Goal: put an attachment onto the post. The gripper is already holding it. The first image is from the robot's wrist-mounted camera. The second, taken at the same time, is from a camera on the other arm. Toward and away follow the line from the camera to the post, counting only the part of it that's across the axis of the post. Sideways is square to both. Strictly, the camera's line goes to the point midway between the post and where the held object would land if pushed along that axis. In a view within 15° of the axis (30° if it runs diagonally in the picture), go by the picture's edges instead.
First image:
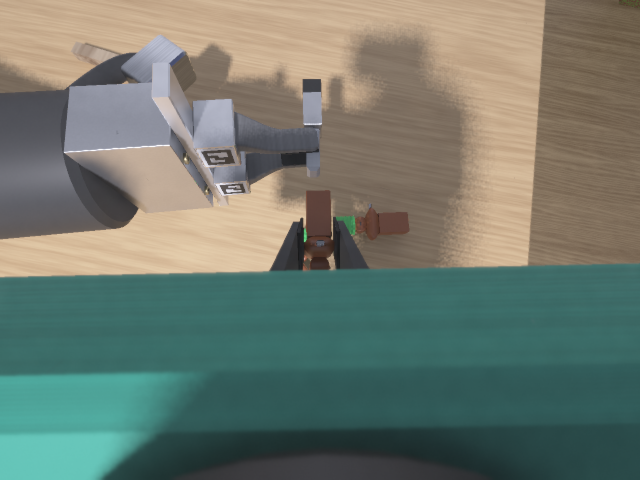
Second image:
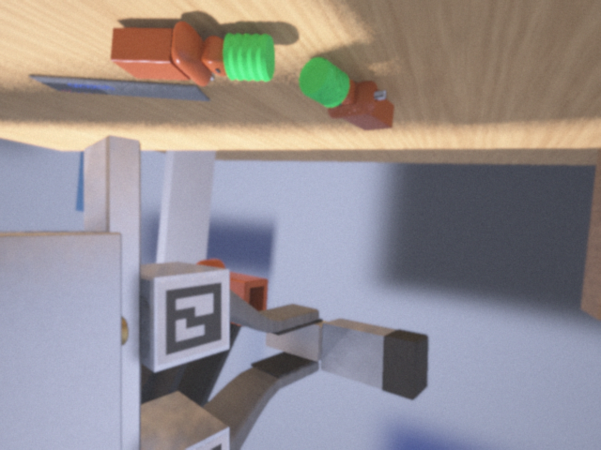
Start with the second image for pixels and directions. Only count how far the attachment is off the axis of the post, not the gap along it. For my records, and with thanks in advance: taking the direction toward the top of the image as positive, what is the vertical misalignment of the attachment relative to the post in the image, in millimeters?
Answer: +7.2 mm
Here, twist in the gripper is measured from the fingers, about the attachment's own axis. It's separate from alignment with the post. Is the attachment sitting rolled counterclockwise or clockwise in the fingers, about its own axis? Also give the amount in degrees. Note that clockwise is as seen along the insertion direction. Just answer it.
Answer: Clockwise, 2.8°
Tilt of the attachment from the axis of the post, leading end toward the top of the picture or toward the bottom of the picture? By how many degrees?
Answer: Down, 2.0°
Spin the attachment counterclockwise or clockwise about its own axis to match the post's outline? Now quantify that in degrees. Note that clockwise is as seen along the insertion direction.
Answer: Counterclockwise, 1.4°
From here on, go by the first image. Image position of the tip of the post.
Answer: (313, 174)
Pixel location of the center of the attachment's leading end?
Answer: (317, 195)
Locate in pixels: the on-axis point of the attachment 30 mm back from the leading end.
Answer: (318, 253)
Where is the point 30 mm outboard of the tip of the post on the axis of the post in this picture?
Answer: (314, 231)
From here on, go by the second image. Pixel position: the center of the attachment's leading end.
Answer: (256, 302)
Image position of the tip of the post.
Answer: (269, 327)
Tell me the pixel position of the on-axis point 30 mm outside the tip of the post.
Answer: (213, 312)
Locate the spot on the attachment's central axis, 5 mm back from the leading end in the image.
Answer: (246, 299)
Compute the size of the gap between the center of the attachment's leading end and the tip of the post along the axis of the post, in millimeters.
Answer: 8.7 mm
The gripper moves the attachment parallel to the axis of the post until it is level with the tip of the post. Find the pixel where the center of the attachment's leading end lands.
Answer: (274, 305)
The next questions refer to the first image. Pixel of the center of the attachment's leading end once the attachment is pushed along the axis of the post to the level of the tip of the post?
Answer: (317, 180)
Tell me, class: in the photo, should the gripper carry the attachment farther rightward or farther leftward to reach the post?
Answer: It should carry it farther leftward.
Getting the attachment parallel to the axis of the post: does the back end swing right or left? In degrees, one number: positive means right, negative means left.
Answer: 0.0
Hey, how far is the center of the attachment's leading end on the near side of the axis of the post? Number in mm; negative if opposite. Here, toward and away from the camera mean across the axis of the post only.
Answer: -7.0
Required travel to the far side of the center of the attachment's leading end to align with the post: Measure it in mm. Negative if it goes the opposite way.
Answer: -7.0
